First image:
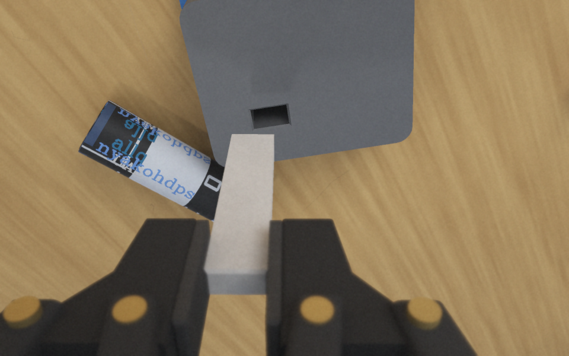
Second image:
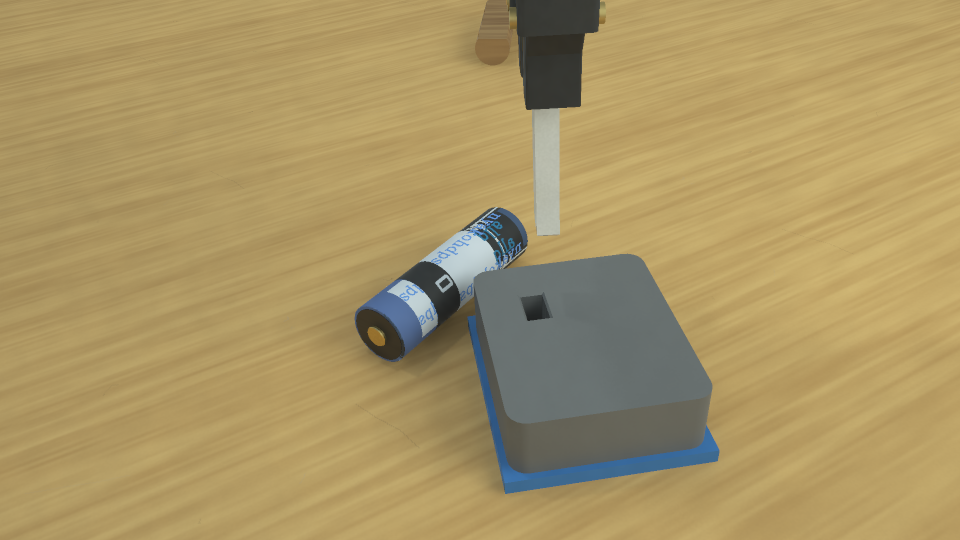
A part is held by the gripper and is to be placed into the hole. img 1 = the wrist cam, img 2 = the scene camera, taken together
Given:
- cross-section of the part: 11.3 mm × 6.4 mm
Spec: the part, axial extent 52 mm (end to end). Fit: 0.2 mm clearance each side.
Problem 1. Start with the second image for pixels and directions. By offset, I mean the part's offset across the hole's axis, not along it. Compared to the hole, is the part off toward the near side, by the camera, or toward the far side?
Toward the far side, 5.7 mm.
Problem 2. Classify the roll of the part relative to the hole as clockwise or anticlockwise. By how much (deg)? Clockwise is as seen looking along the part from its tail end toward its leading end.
8° clockwise
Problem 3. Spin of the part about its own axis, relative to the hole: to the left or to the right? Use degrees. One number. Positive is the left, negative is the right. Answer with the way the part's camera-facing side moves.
8
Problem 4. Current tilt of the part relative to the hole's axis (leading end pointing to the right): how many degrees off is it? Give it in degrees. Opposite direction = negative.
1
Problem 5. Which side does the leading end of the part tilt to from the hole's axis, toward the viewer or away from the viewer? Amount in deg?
4° toward
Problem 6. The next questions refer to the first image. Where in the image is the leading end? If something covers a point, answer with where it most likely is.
(253,143)
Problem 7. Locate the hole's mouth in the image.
(270,117)
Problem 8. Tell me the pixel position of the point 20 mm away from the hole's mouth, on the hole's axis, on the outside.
(272,147)
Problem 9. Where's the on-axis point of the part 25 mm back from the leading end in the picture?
(247,197)
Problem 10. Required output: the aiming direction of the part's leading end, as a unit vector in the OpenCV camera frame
[0.00, -0.55, 0.84]
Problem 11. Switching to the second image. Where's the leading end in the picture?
(546,227)
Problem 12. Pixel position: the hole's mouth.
(534,306)
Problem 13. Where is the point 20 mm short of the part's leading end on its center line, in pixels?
(545,162)
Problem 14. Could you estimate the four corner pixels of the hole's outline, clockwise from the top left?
(520,295), (541,292), (550,316), (527,319)
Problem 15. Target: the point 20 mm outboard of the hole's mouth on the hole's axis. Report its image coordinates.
(534,250)
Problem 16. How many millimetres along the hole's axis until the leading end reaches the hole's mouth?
24.4 mm
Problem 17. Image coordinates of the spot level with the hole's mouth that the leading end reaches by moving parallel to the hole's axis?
(546,294)
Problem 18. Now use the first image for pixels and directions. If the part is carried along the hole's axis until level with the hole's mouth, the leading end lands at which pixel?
(252,107)
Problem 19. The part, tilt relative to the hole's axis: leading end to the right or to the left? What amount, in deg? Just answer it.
4° right
